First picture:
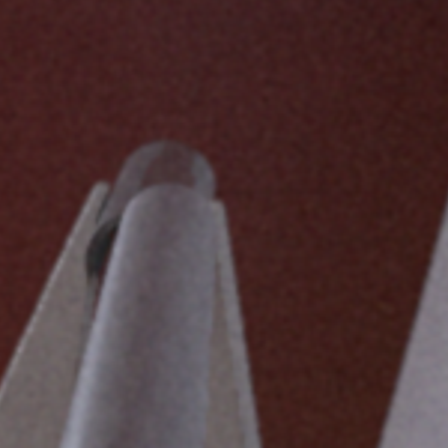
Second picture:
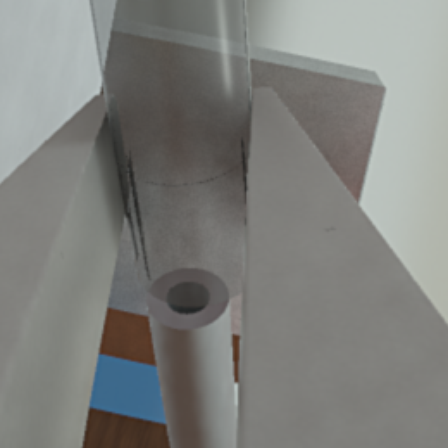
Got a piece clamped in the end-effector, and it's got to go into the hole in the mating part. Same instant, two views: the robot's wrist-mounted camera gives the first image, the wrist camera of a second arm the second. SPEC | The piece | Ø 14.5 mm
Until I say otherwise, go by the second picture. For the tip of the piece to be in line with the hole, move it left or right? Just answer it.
right
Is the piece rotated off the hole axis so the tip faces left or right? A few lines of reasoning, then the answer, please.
Tip at (187, 297)
30 mm back along its center line: (198, 398)
If it were straight, that would be at (205, 404)
The difference has a component of 5.3 px left
At about 5.03 px/mm, that's 5.3 / 5.03 = 1.1 mm
Its rear end leans asin(1.1 / 30) = 2° that way, so its tip points right
So: right
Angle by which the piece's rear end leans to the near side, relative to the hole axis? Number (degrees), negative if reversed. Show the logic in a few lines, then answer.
Tip at (187, 297)
30 mm back along its center line: (198, 398)
If it were straight, that would be at (205, 404)
The difference has a component of 6.2 px to the far side
At about 3.93 px/mm, that's 6.2 / 3.93 = 1.6 mm
Its rear end leans asin(1.6 / 30) = 3° that way, so its tip points to the near side
So: -3
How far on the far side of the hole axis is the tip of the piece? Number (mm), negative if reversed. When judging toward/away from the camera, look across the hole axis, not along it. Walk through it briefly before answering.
The second picture: tip at (187, 297), hole at (199, 261)
The first picture: tip at (169, 229), hole at (139, 264)
Let g be the gap along the axis, d the offset away from the second picture's camera, and s the offset to the right in the second picture
s ≈ -2.6 mm
In the second picture it looks 6.0 mm out along the axis: 0.74 g - 0.68 d - 0.01 s = 6.0
In the first picture it looks -6.3 mm out along the axis: 0.35 g - 0.94 d + 0.01 s = -6.3
Solving: g = 21.6 mm, d = 14.7 mm
So: +14.7
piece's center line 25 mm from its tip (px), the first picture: (160, 279)
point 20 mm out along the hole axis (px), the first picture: (125, 306)
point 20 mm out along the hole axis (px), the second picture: (211, 352)
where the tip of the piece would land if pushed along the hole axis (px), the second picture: (173, 201)
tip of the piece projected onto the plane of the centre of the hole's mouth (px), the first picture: (181, 189)
